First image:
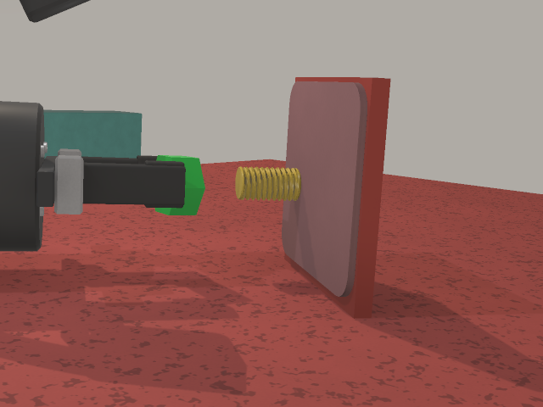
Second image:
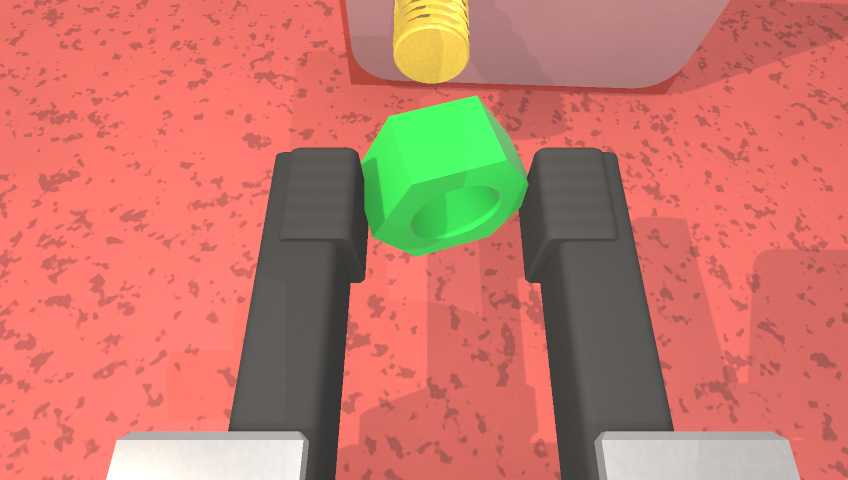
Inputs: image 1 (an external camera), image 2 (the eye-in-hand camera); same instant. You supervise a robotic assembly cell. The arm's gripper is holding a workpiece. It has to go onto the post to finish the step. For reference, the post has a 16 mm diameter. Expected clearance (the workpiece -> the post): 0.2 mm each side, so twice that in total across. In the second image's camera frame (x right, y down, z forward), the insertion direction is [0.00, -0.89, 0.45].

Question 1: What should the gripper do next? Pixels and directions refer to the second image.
Tilt the workpiece's rear end 17° left, pivoting on its leading end. Move the workpiece 1.3 mm towards the camera. Then guide it straight on.
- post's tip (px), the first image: (238, 183)
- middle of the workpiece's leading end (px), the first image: (190, 185)
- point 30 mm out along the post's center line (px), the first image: (173, 181)
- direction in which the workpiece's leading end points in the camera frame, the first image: [0.84, -0.01, 0.54]
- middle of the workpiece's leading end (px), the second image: (432, 152)
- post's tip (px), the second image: (431, 57)
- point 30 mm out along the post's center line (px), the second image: (431, 184)
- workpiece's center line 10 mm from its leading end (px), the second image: (449, 197)
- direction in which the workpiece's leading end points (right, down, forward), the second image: [-0.30, -0.85, 0.44]
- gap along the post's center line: 22.3 mm
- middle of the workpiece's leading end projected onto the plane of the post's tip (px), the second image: (432, 62)
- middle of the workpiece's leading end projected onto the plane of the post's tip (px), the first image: (238, 186)
